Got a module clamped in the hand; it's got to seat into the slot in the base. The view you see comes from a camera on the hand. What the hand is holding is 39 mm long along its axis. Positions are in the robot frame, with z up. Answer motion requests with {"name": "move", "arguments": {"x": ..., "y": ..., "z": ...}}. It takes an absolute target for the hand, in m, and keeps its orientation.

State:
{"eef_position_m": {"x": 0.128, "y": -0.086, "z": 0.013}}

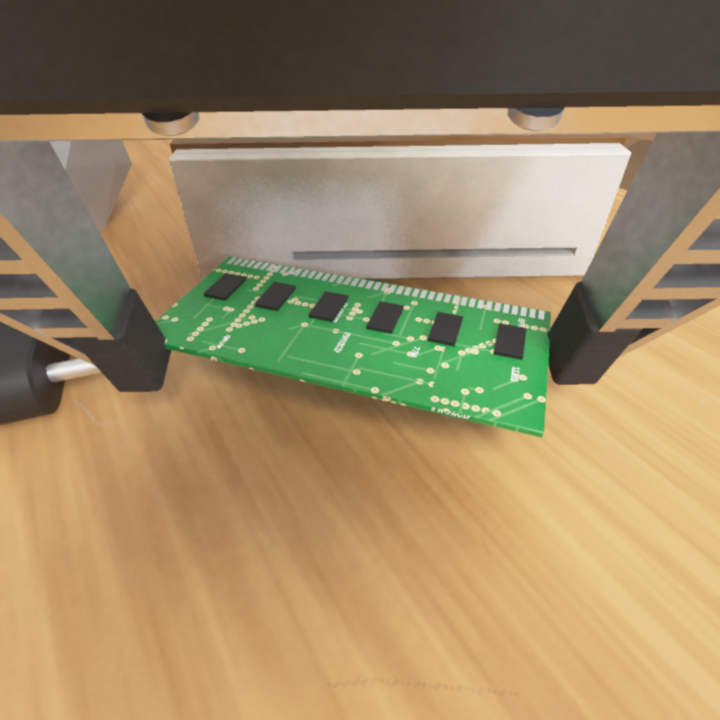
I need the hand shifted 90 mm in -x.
{"name": "move", "arguments": {"x": 0.038, "y": -0.086, "z": 0.013}}
